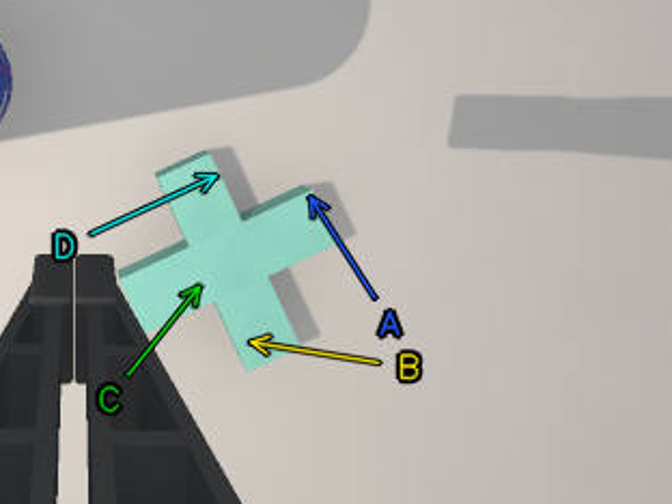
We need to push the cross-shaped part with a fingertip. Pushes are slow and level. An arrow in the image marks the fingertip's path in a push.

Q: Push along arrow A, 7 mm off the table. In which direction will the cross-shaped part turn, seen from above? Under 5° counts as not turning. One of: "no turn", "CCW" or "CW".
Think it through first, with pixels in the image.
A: The push goes from [374, 298] to [311, 198].
In the image, it goes mostly up.
The center of mass is at [225, 257].
The push's line passes right of the center of mass.
Pushing up, right of the center of mass, turns it counterclockwise.
Answer: CCW
